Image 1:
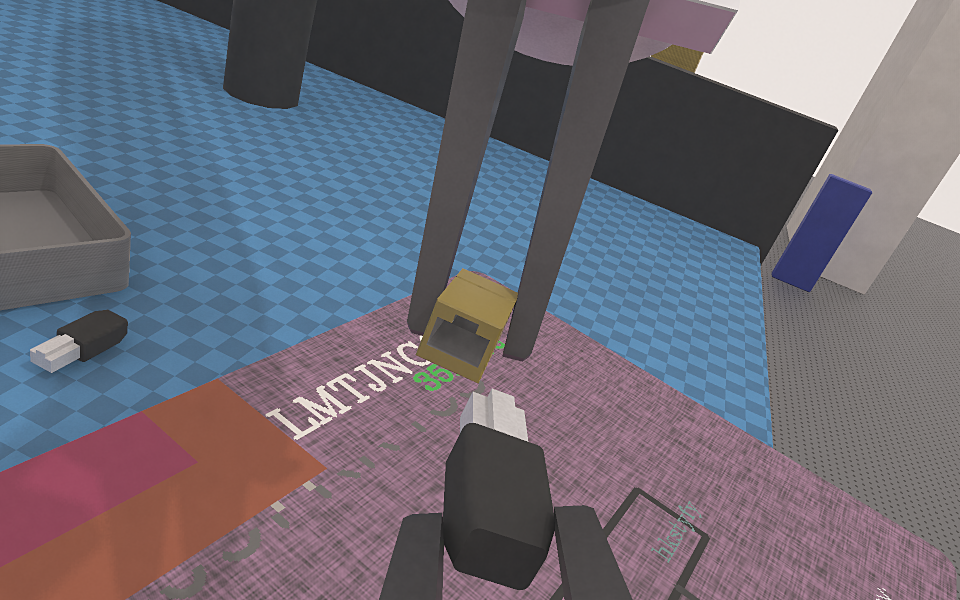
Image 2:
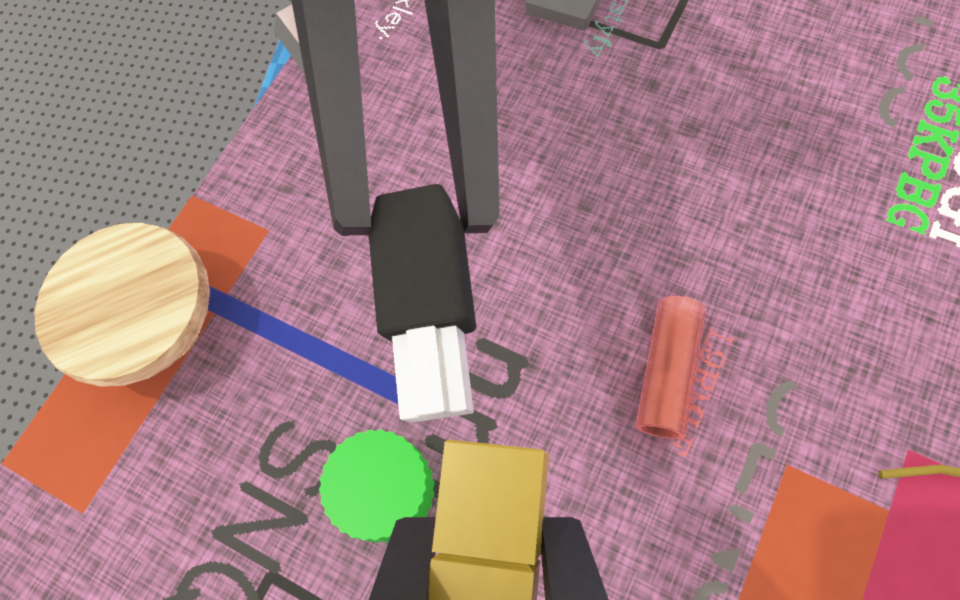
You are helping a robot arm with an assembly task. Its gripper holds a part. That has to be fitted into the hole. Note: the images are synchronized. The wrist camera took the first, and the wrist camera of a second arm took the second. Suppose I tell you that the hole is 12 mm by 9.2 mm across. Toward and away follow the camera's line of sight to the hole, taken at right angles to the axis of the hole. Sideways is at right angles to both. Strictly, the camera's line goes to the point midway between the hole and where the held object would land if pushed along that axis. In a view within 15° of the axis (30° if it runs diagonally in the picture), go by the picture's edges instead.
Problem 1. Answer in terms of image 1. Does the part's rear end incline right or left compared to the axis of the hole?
right
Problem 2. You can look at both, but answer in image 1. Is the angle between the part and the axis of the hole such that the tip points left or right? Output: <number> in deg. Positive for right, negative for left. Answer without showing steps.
-13
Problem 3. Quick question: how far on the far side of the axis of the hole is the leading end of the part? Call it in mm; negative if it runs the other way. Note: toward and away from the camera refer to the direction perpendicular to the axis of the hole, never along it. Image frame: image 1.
8.9
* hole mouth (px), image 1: [457, 342]
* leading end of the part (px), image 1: [492, 412]
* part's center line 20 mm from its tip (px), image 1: [495, 473]
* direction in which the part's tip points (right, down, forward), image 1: [-0.02, -0.41, 0.91]
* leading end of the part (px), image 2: [437, 416]
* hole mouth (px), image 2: [499, 446]
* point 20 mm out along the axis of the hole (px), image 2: [512, 322]
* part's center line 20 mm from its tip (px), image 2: [425, 306]
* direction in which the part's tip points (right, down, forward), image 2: [0.13, 0.96, -0.25]
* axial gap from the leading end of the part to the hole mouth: 4.2 mm
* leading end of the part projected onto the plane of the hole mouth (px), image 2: [434, 441]
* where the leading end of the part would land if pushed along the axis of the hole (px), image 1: [495, 403]
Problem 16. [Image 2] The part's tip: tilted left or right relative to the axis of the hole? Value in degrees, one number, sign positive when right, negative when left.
13
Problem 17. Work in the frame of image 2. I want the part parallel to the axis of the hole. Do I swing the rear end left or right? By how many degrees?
13 deg right
